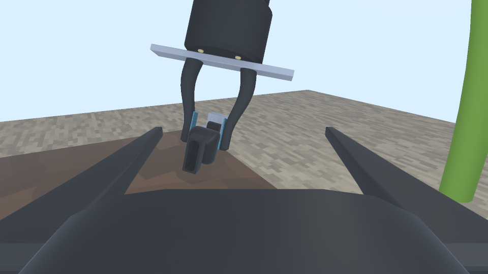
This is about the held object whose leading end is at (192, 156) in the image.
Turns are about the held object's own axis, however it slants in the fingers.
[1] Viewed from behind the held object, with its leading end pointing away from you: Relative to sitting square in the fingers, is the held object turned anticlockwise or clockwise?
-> anticlockwise
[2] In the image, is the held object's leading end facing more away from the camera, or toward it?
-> toward
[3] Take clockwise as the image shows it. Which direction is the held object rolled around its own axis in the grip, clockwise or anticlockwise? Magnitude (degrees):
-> clockwise, 4°
